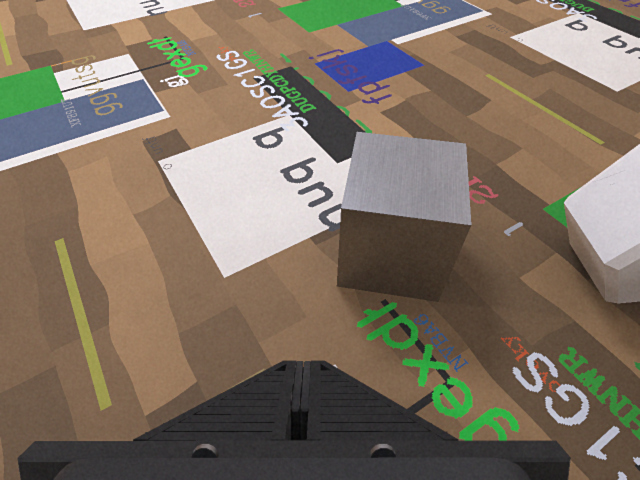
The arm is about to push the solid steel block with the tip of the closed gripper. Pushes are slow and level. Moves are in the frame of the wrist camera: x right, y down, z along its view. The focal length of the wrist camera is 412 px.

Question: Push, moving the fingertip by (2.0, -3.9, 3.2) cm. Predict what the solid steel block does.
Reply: It slides, and turns clockwise by about 10° (seen from above).
